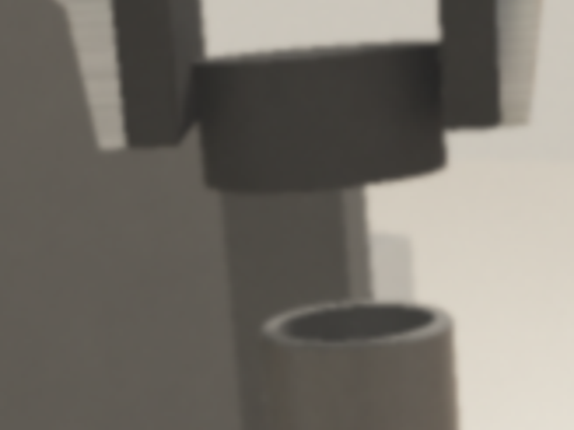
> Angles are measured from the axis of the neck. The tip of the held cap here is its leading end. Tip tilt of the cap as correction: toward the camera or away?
As correction, the tip should be tilted 2° away from the camera.
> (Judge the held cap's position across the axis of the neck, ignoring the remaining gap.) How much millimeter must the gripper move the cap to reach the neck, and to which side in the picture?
2.1 mm to the right
